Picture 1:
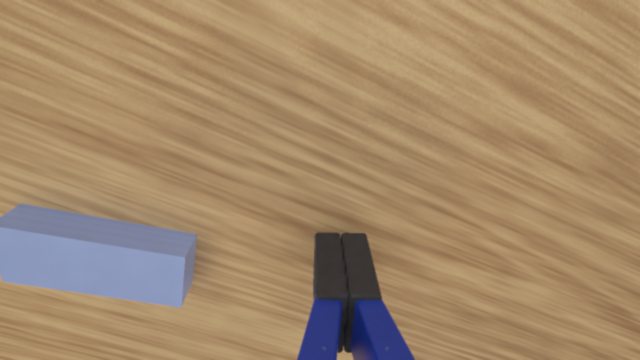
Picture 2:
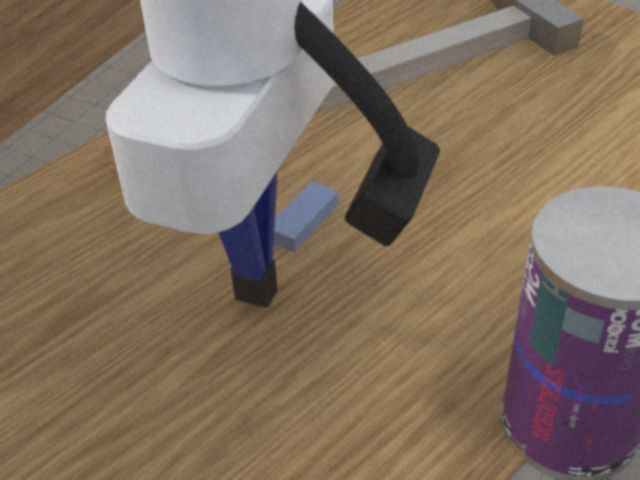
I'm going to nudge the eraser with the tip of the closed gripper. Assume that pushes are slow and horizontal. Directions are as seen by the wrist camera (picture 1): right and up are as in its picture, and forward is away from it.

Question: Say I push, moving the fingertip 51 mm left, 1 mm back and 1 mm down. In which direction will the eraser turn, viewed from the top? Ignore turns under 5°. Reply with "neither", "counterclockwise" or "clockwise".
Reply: neither

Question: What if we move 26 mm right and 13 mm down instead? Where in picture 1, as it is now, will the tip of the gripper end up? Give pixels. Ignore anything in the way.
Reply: [423, 302]

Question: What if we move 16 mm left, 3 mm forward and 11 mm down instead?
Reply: [287, 293]

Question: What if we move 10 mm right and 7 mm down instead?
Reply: [372, 282]
